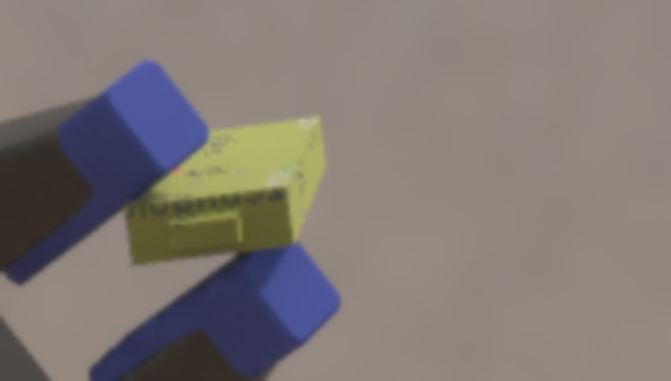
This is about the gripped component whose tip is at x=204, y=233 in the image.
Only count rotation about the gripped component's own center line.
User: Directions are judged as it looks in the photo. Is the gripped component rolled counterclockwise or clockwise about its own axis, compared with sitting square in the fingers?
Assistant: clockwise
